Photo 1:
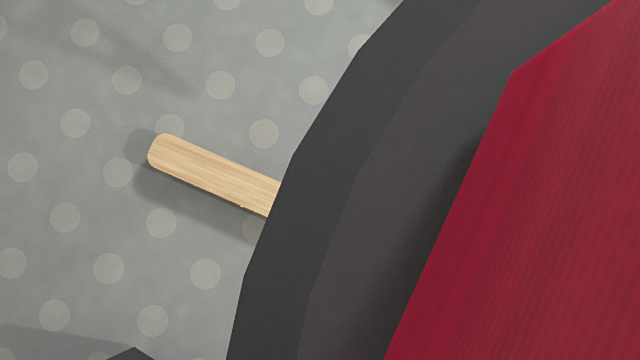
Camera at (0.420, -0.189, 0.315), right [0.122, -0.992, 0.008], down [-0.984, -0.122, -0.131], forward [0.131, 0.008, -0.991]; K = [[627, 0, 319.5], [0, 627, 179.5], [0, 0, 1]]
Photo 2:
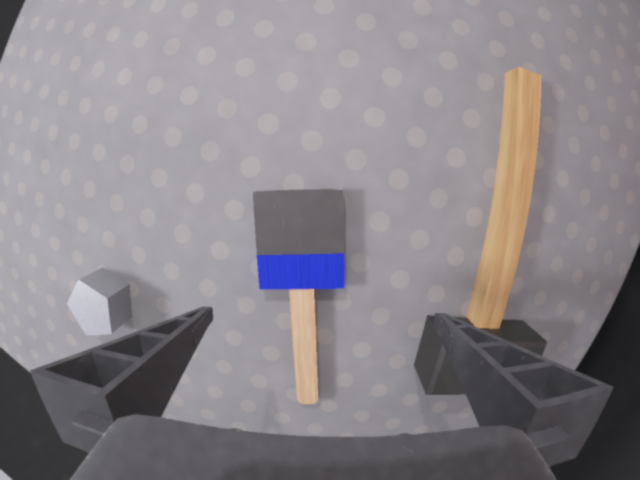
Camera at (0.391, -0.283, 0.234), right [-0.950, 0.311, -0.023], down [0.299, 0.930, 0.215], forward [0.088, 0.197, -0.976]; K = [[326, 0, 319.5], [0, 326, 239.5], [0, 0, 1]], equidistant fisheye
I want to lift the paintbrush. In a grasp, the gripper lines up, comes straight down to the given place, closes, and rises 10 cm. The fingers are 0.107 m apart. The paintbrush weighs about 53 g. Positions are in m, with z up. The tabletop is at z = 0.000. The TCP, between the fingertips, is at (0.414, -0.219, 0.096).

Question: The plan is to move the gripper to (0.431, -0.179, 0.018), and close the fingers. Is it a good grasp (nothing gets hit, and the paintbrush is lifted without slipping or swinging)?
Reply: No.

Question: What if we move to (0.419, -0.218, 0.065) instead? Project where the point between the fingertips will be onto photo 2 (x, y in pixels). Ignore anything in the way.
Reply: (315, 299)

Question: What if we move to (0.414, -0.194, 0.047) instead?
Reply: (336, 317)

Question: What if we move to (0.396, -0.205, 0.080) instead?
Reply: (364, 318)

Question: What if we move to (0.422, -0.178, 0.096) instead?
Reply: (333, 389)

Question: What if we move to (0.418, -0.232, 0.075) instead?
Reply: (309, 281)

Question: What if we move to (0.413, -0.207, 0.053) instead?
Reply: (331, 303)

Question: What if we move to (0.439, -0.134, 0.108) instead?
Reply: (326, 461)

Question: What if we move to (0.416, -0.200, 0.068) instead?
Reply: (331, 327)
